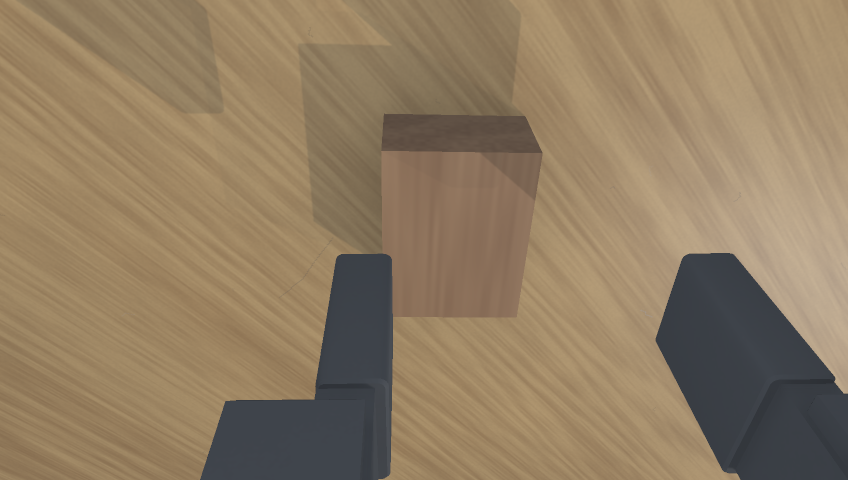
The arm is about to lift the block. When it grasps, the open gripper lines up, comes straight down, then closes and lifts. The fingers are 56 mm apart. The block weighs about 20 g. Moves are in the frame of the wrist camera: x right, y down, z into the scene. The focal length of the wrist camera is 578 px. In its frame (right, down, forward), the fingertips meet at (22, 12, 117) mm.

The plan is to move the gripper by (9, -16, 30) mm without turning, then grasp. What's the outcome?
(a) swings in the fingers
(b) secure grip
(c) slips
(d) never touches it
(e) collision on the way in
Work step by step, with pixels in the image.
Open fingertips: (434, 223) and (651, 223)
Their height above the table: 9 mm
Way in: a finger hits the block at (430, 207).
Answer: e
